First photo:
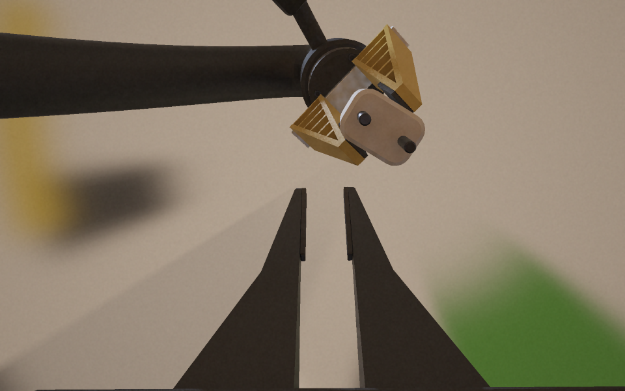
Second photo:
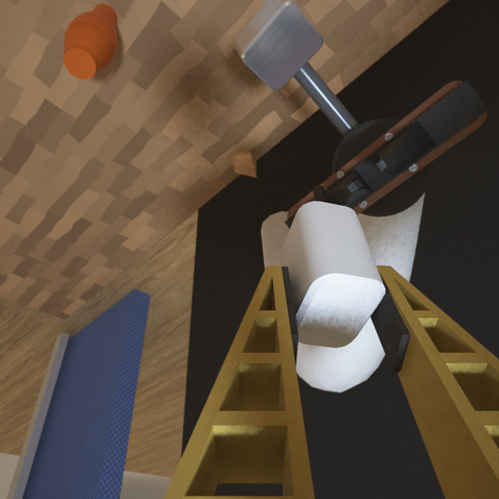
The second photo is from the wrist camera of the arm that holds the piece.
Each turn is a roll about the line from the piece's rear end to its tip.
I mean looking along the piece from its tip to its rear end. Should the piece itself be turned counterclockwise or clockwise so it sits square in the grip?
Clockwise
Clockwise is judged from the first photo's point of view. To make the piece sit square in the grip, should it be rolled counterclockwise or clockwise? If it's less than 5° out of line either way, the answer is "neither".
Clockwise
